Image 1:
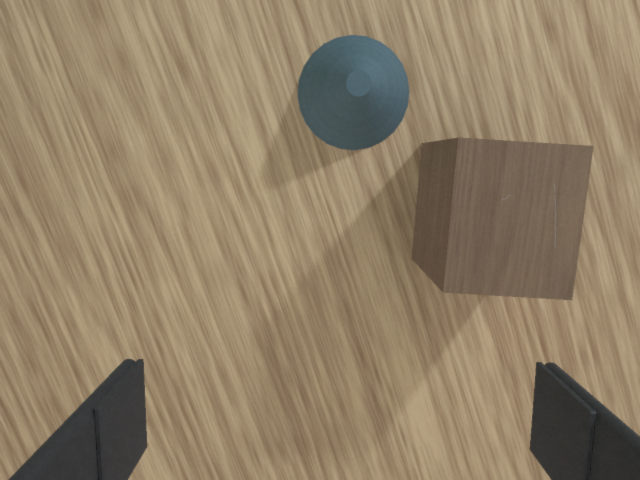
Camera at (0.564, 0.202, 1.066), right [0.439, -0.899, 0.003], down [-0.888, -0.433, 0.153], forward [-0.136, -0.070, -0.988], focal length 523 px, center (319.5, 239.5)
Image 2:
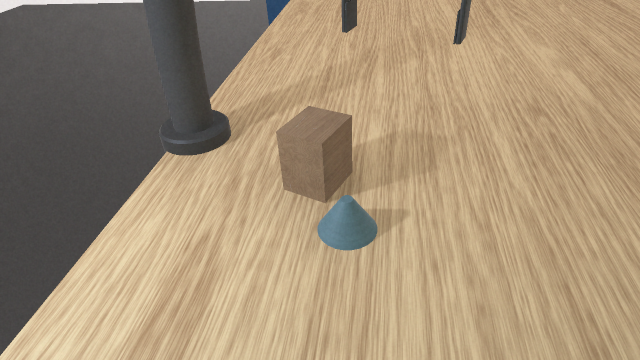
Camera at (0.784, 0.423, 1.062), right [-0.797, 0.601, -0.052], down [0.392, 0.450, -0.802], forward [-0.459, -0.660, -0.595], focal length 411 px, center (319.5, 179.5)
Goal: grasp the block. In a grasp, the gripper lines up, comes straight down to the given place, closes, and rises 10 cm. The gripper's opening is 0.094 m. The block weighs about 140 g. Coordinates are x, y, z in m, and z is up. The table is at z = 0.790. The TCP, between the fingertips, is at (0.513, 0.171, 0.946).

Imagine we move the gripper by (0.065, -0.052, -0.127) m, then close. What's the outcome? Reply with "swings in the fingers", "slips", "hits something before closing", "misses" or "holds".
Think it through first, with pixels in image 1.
Open fingertips: (388, 208) and (586, 210)
Their height above the table: 0.030 m
Way in: clear.
The fingers overlap it by 0.042 m from their tips.
Width at the pads: 0.052 m
Once gripped, the pads press on it head-on.
Weight: about 140 g
Center of mass: (487, 211), 0.001 m horizontally from the middle of where it's gripped
The pads can hold that.
Answer: holds

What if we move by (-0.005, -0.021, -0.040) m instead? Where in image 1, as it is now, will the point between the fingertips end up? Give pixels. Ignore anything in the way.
(387, 387)

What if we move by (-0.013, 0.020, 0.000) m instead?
(242, 414)
